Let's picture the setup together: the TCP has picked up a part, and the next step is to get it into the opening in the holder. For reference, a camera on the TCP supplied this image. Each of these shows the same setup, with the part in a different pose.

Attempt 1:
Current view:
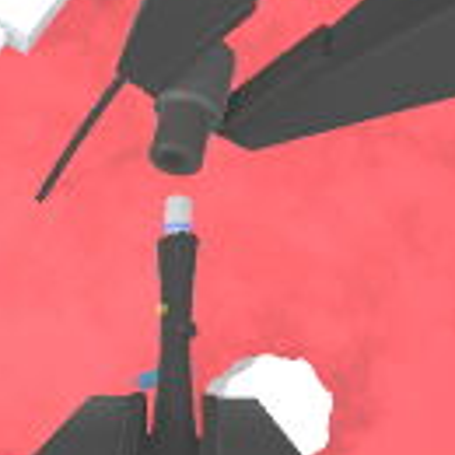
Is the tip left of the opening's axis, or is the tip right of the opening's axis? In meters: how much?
Right, 0.0024 m
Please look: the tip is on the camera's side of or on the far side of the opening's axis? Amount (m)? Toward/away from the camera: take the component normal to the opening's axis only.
Far side, 0.0082 m
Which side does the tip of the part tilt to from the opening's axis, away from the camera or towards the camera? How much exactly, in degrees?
Away, 2°
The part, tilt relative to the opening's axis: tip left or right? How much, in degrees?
Left, 11°
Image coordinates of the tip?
(178, 201)
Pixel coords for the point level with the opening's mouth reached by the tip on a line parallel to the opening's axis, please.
(181, 190)

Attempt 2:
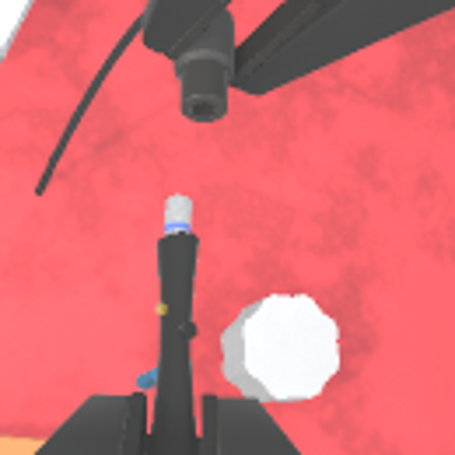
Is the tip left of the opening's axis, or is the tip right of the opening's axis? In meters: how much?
Left, 0.0042 m
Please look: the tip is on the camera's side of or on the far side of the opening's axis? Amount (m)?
Camera's side, 0.0054 m
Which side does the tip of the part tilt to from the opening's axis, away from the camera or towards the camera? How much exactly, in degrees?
0°
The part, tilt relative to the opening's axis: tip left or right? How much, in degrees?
0°
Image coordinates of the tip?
(178, 201)
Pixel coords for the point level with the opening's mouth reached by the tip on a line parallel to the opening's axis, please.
(181, 92)

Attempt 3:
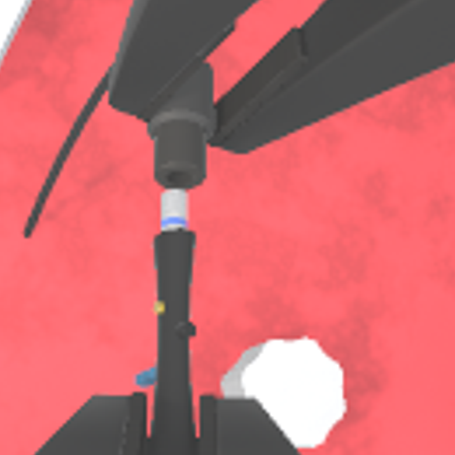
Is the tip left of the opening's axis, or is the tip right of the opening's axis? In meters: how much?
Left, 0.0007 m
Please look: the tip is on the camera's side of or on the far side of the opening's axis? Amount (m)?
Camera's side, 0.0023 m
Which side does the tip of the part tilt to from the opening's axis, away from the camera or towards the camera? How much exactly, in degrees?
Towards, 2°
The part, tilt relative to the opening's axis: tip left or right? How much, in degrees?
Left, 1°
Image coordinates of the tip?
(174, 195)
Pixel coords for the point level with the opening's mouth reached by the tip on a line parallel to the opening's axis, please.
(175, 171)

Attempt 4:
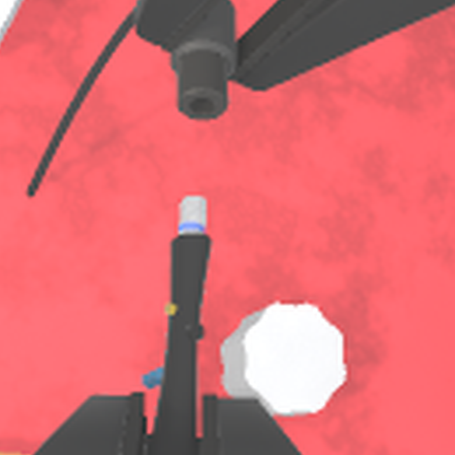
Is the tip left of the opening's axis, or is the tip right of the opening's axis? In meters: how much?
Left, 0.0010 m
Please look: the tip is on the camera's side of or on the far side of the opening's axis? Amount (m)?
Far side, 0.0052 m
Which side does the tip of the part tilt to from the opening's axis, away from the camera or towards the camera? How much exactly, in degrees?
0°
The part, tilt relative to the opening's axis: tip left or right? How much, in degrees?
Right, 3°
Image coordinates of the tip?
(194, 201)
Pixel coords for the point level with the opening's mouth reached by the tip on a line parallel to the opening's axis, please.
(196, 124)
